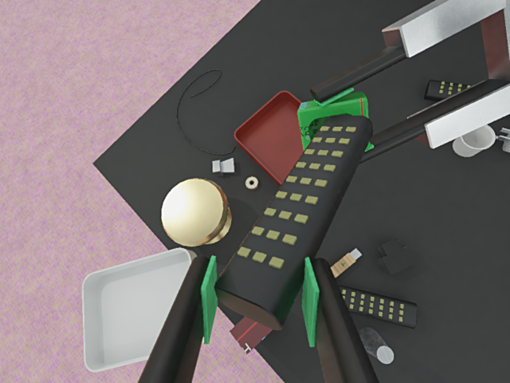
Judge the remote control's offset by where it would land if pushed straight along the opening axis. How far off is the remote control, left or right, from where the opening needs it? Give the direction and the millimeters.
10 mm right
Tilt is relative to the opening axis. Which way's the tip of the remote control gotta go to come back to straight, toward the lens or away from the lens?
Away
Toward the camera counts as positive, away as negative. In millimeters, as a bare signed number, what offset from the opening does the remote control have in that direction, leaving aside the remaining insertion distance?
2
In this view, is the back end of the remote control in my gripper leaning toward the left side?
Yes
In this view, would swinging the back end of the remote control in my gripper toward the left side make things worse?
Yes
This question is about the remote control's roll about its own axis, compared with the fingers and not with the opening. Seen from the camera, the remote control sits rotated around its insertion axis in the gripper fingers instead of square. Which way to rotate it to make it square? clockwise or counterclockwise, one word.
clockwise
